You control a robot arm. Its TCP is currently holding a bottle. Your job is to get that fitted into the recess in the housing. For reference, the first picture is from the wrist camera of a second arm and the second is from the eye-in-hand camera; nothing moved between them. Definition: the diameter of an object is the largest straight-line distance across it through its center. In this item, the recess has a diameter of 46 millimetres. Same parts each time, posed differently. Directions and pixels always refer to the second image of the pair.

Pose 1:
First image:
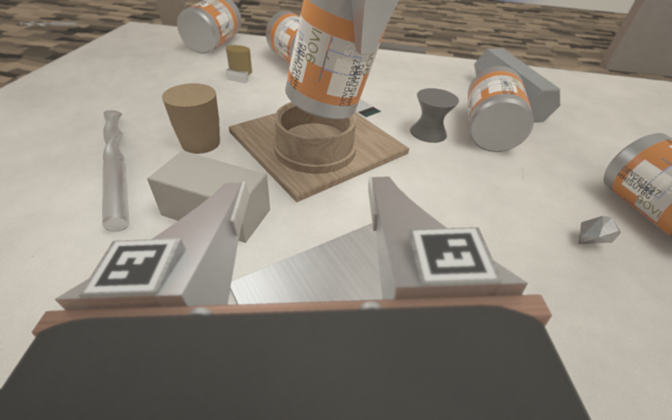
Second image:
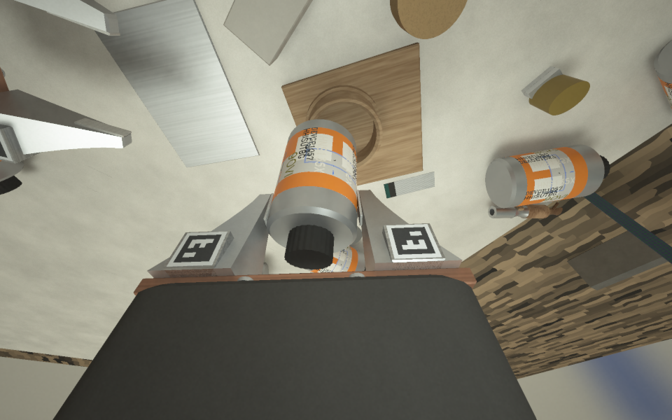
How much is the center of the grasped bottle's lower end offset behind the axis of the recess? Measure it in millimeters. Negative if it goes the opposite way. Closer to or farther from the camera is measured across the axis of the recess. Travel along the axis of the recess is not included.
-2.9

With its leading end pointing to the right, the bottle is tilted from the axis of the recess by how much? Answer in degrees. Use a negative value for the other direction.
4
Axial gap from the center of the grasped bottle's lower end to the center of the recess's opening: 18.4 mm

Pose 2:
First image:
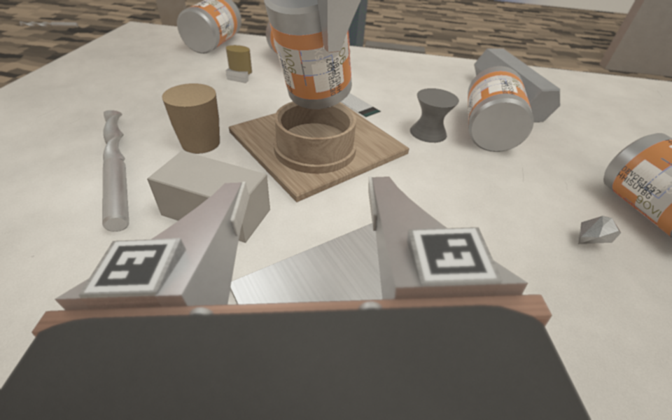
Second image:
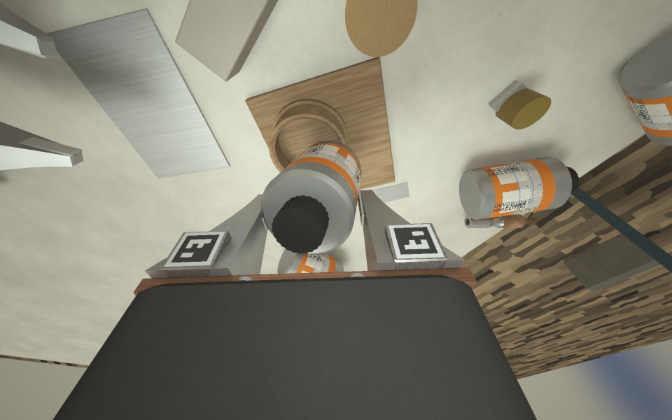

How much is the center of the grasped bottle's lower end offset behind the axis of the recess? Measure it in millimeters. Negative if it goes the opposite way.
6.6

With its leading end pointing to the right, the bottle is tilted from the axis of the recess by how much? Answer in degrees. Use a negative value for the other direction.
11
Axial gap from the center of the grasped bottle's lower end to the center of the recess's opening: 11.4 mm

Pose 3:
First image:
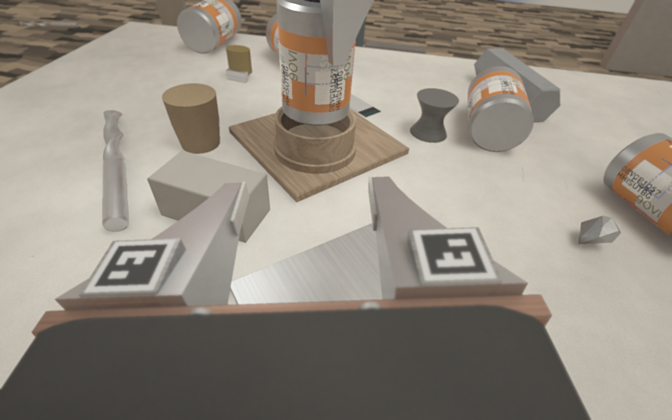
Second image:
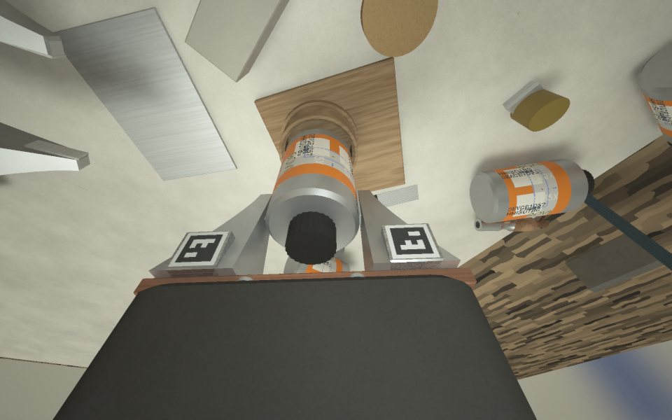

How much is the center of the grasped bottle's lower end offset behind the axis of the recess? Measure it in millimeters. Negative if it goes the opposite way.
0.0

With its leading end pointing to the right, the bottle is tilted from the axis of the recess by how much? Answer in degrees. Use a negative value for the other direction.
0
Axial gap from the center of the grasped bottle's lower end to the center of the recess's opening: 5.2 mm

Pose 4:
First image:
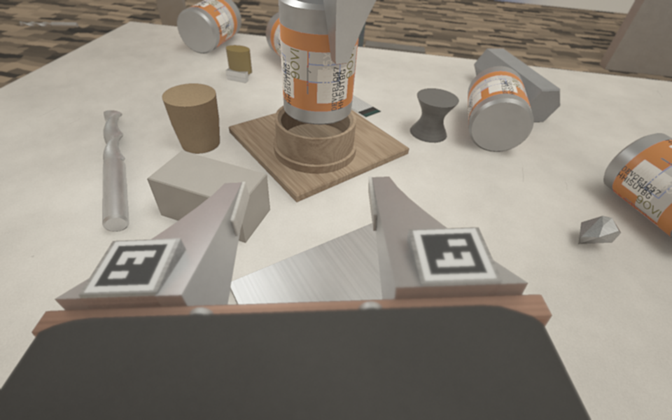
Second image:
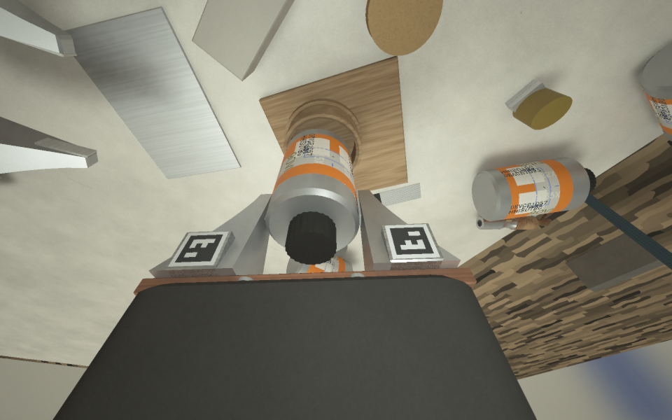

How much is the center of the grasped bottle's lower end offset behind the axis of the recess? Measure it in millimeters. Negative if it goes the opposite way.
0.5

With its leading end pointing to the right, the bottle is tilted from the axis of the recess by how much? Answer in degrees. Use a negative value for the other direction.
0
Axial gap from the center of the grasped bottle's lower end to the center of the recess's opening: 7.2 mm

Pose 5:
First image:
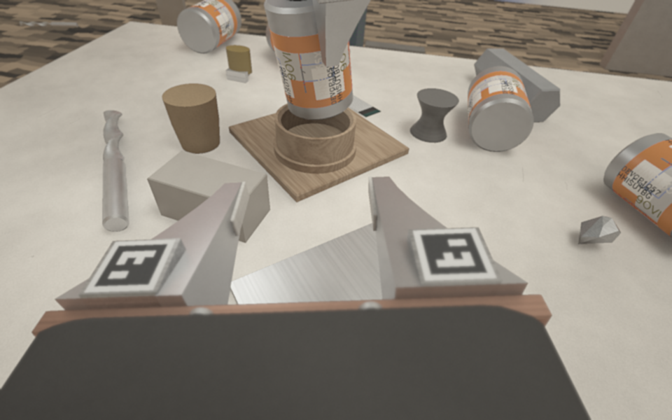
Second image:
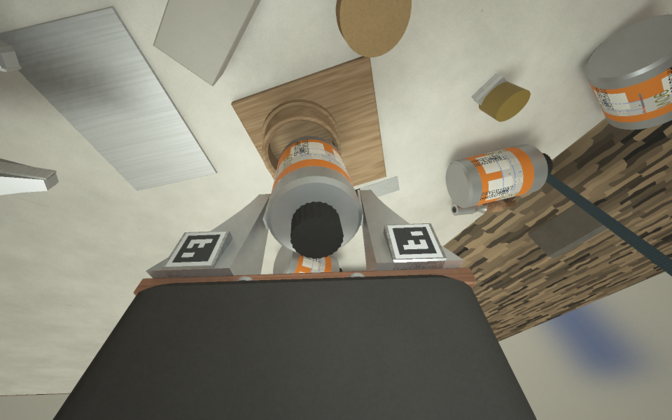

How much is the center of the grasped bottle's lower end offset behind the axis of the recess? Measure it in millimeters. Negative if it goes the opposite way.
5.1

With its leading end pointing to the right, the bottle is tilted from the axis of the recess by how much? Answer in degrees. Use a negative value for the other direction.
1
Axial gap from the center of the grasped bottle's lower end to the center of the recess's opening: 7.2 mm
